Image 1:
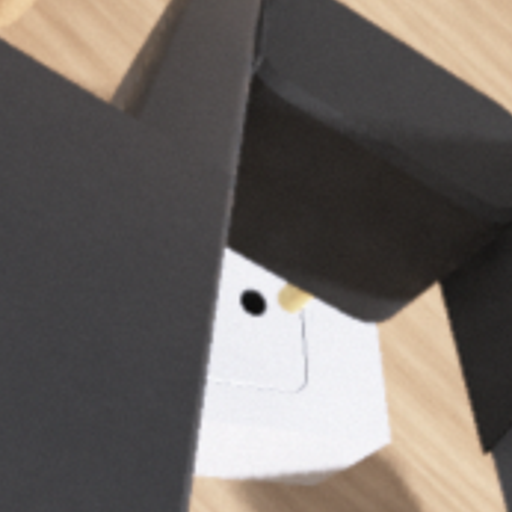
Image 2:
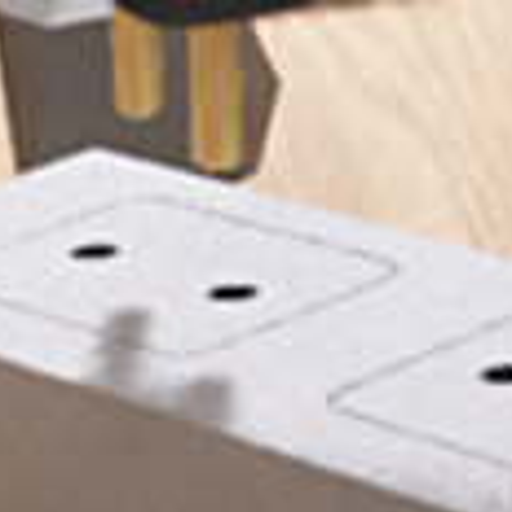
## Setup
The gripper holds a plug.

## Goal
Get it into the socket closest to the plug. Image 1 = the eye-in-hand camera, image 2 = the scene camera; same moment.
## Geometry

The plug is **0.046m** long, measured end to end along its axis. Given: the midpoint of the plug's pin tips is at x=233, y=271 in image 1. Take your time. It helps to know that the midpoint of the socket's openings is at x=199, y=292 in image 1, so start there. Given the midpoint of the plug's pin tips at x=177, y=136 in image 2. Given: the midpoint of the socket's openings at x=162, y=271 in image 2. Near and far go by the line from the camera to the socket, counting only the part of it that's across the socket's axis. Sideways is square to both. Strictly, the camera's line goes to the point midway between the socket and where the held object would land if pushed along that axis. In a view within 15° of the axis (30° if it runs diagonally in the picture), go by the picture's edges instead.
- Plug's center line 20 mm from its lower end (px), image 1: x=298, y=204
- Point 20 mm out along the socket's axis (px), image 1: x=256, y=233
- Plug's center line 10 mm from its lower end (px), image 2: x=173, y=29
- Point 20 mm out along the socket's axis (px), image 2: x=153, y=63
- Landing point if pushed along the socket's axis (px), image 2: x=182, y=265
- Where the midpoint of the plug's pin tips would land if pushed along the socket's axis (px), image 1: x=198, y=306
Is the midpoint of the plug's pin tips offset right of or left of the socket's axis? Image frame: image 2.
Right
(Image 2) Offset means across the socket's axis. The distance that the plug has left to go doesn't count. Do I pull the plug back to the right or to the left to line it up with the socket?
left
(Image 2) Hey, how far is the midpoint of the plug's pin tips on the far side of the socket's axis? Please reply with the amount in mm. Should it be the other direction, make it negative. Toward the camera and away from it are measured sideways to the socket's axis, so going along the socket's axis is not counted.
1
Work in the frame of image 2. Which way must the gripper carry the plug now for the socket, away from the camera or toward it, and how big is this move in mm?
Toward the camera, 1 mm.
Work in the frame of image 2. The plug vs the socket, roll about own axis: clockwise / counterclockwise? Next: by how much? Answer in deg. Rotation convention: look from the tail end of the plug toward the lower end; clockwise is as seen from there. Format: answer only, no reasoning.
Clockwise, 21°
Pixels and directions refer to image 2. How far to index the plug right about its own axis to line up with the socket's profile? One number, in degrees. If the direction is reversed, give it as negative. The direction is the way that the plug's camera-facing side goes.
21
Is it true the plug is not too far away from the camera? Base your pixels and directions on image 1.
Yes
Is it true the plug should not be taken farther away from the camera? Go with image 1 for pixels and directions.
No
